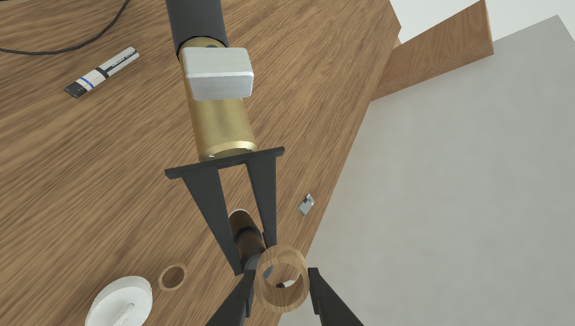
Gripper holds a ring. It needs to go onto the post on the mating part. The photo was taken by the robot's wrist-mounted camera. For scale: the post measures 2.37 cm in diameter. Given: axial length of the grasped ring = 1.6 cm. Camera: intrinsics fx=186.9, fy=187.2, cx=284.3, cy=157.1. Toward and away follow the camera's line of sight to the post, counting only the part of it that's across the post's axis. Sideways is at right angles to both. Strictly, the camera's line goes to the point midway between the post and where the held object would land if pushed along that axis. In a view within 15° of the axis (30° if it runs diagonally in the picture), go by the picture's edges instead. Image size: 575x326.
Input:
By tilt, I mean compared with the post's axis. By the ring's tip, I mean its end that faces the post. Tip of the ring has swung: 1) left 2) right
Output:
2
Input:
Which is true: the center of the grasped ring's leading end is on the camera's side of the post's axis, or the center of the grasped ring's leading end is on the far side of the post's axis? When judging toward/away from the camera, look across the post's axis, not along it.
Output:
Camera's side
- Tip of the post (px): (259, 270)
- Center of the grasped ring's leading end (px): (281, 268)
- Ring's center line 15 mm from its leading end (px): (281, 283)
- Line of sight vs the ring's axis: 31 degrees
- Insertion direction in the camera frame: [-0.35, 0.01, 0.94]
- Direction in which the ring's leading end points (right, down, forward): [-0.03, 0.00, 1.00]
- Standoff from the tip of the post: 26.2 mm
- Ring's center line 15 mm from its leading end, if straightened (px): (290, 282)
